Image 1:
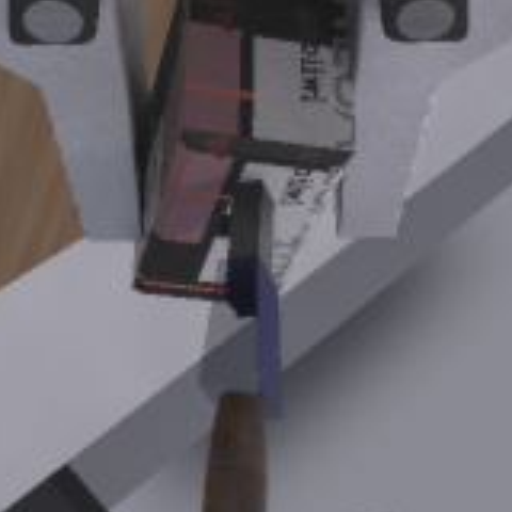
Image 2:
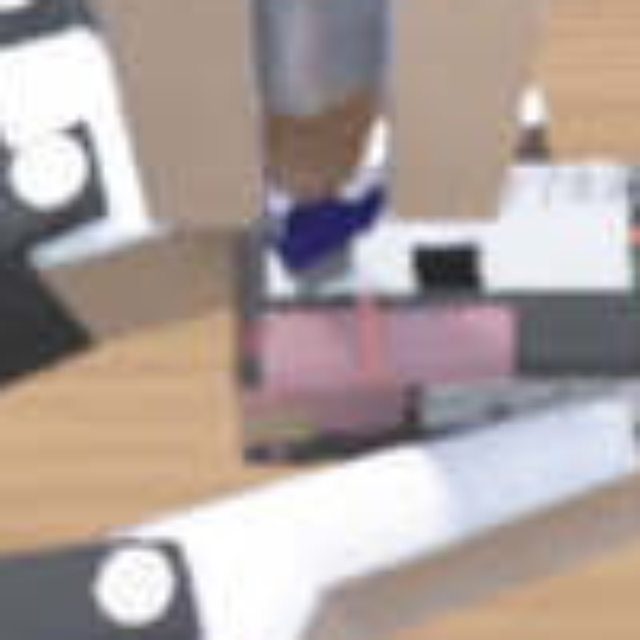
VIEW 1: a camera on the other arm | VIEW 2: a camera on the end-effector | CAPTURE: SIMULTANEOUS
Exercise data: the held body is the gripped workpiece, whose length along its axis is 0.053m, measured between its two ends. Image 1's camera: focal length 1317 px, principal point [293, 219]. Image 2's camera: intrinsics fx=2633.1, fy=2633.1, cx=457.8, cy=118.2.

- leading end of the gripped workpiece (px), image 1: [253, 191]
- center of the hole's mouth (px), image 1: [237, 227]
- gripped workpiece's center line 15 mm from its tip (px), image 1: [244, 353]
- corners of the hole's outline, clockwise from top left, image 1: [224, 214], [259, 218], [249, 240], [215, 236]
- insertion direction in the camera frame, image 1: [0.00, -0.87, 0.48]
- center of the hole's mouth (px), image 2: [447, 267]
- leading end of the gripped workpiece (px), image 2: [317, 269]
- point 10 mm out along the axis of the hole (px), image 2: [455, 214]
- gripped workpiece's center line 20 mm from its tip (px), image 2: [318, 167]
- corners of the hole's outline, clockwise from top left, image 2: [412, 244], [481, 243], [483, 290], [413, 291]
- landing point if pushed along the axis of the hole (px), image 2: [317, 273]
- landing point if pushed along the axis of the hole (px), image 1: [254, 182]
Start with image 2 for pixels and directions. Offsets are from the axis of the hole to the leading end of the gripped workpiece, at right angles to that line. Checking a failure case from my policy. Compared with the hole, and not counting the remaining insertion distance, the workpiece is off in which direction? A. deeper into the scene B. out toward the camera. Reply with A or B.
B
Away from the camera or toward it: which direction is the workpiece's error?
Toward the camera.
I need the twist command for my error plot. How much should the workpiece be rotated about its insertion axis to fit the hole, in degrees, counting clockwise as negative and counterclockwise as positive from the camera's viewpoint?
-28°
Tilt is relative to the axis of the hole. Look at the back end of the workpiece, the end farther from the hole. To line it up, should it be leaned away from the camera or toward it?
Away
